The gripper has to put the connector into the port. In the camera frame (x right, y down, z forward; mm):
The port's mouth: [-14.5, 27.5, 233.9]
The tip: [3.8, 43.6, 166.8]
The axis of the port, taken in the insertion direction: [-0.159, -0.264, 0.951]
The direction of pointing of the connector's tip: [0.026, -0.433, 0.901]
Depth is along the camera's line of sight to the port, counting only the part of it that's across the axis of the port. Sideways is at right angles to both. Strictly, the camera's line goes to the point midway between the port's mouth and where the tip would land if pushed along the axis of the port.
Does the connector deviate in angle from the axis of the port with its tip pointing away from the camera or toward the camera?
Toward
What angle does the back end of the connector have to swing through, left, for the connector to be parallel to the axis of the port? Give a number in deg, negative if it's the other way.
-13
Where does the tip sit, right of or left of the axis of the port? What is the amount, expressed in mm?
Right, 7.4 mm
